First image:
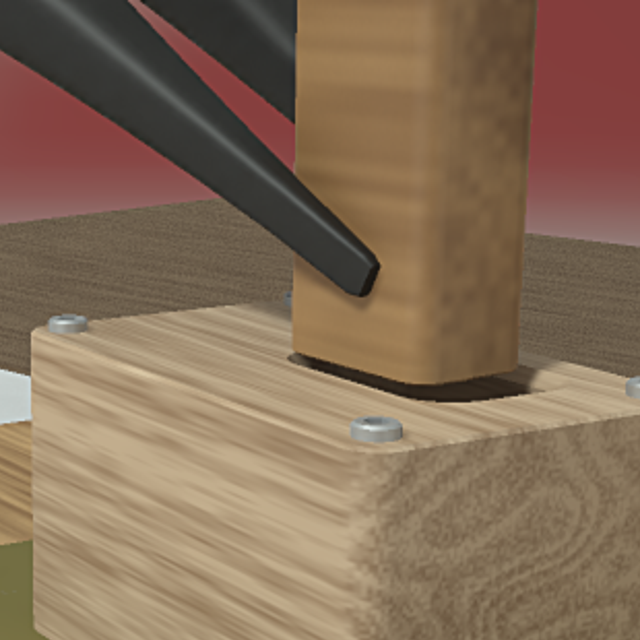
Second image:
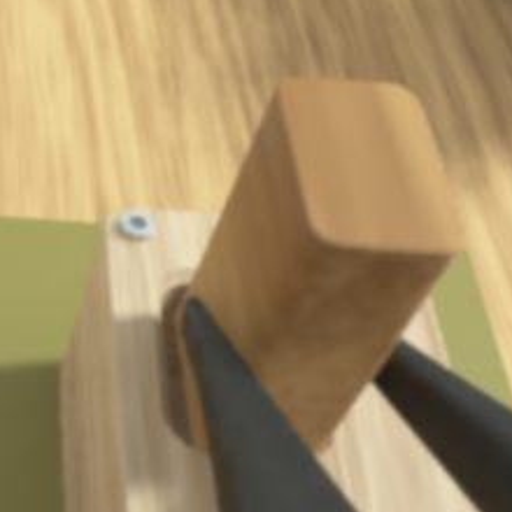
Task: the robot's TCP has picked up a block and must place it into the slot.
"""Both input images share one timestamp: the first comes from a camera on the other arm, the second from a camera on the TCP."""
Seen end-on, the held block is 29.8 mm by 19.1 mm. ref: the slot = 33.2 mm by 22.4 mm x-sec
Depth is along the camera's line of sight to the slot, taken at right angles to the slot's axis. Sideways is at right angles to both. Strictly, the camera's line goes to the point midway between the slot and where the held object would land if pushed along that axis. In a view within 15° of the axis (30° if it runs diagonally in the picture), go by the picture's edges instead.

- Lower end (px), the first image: (401, 360)
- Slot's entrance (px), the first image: (424, 369)
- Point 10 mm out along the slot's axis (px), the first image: (428, 296)
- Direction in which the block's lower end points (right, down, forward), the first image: [0.03, 0.95, 0.32]
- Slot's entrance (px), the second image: (238, 358)
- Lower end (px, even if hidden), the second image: (243, 383)
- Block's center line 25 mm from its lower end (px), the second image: (296, 286)
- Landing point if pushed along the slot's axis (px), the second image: (242, 384)
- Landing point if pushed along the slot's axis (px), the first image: (401, 362)
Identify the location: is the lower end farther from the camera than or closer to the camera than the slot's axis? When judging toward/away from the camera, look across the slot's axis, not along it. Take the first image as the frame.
Farther
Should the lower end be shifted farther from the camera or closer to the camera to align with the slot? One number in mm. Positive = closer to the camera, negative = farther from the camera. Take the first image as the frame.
4.0
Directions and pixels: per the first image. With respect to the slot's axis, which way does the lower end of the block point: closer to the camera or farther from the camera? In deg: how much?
1 degree farther
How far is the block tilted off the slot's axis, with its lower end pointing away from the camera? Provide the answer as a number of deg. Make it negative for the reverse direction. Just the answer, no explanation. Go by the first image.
1
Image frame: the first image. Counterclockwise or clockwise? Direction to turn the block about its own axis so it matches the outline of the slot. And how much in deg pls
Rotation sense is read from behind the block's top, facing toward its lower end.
1 degree clockwise
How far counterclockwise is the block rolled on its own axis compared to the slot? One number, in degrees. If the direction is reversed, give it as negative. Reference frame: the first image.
1
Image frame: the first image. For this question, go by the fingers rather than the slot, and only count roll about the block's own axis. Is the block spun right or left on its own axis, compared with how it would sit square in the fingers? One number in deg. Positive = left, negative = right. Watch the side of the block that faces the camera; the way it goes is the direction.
4
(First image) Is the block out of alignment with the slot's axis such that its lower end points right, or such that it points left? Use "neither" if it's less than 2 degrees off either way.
neither
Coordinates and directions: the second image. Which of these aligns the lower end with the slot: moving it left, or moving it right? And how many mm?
2.3 mm left
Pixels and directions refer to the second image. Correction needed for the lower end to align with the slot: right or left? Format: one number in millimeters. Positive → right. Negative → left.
-2.3
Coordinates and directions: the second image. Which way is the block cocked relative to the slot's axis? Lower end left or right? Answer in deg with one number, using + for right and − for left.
-1
